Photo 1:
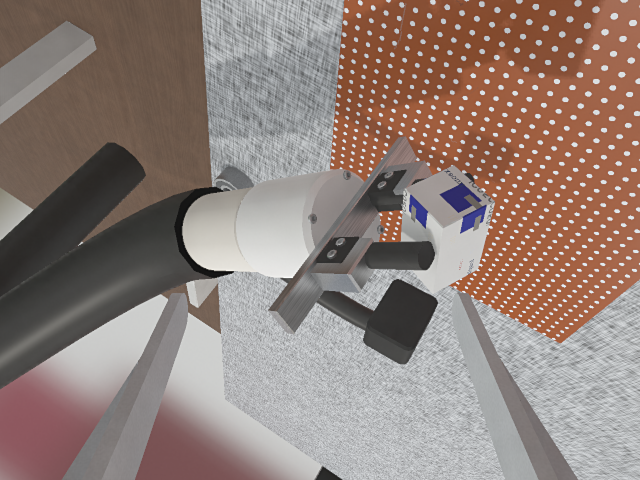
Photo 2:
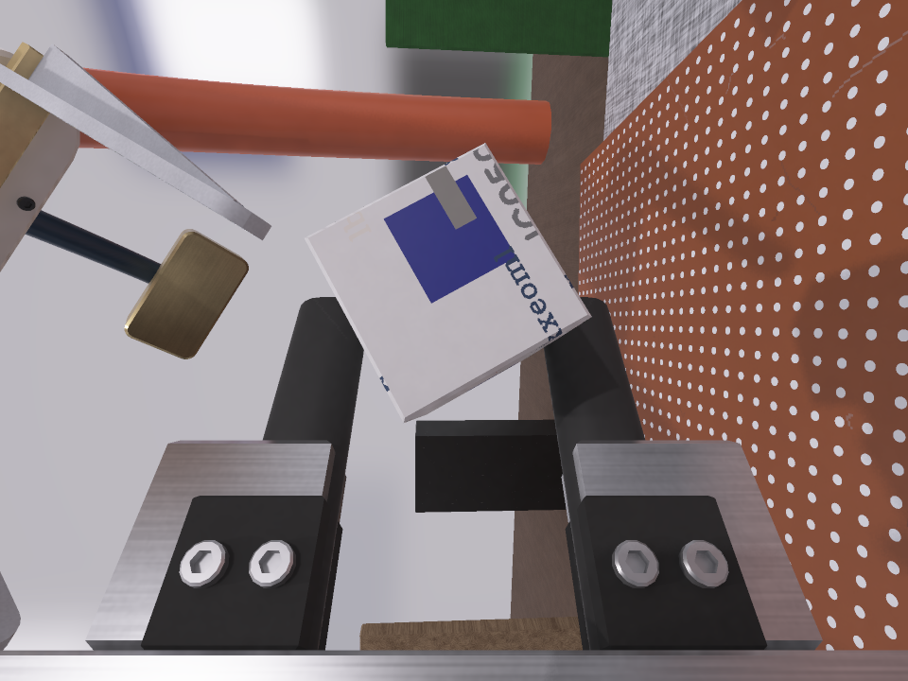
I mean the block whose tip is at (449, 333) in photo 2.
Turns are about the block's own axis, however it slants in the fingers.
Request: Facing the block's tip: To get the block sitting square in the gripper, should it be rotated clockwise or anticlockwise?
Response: Anticlockwise
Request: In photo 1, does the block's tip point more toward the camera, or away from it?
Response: Toward
